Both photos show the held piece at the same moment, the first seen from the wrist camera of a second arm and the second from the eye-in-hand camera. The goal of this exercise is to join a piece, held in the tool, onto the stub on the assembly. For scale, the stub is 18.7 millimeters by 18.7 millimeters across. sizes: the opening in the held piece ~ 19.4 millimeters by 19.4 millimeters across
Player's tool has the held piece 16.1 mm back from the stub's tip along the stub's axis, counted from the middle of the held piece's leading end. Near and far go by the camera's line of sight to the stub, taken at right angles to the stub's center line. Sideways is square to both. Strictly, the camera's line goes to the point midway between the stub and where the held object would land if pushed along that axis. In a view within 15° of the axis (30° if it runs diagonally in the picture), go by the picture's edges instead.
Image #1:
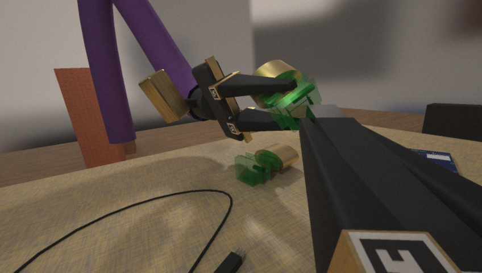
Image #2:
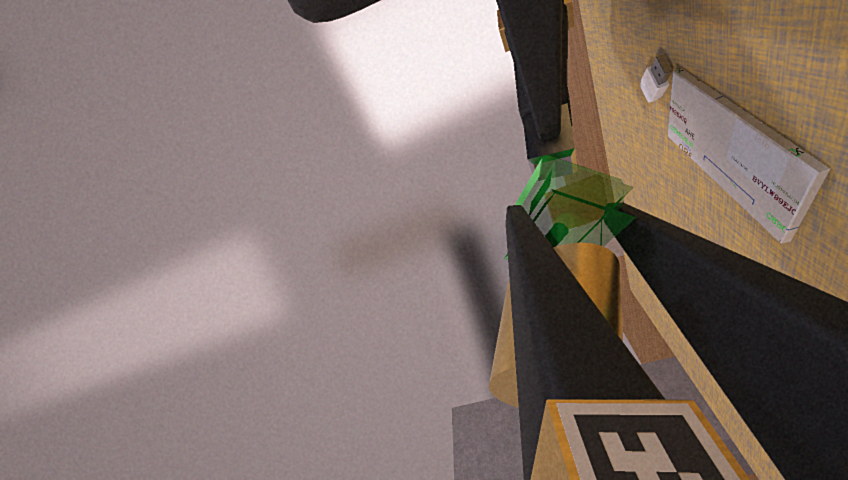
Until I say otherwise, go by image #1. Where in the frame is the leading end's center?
[303, 111]

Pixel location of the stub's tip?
[318, 116]

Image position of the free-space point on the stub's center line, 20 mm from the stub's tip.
[311, 106]

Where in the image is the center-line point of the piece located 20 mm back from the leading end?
[291, 100]

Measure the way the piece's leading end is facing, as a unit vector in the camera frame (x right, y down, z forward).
[0.31, 0.59, -0.75]

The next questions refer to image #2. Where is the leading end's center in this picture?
[564, 194]

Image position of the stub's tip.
[553, 169]

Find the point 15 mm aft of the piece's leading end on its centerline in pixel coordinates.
[561, 222]

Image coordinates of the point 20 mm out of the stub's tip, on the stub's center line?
[559, 211]

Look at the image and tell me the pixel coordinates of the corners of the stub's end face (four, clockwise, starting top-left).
[533, 164], [570, 156], [573, 173], [538, 181]

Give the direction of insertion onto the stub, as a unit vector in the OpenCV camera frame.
[0.00, -0.94, 0.34]

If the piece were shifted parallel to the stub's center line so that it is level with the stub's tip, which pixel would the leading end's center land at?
[558, 159]

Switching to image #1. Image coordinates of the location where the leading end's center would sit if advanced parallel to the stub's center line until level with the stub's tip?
[308, 119]

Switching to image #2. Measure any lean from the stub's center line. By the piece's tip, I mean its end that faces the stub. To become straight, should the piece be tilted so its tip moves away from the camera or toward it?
It should be tilted so its tip moves toward the camera.

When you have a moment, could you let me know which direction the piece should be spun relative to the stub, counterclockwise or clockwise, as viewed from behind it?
Counterclockwise

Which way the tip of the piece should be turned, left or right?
It should be turned to the left.

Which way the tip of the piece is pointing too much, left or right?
It points too much to the right.

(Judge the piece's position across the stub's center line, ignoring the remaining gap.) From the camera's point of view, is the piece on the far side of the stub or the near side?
The near side

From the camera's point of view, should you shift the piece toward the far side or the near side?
The far side

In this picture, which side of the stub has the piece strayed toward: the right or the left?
It has strayed toward the right.

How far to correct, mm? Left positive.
2.6 mm

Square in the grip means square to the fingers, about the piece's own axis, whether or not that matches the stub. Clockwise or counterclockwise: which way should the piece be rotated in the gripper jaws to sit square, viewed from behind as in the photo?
Counterclockwise

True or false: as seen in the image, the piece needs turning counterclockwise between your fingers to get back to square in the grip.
True
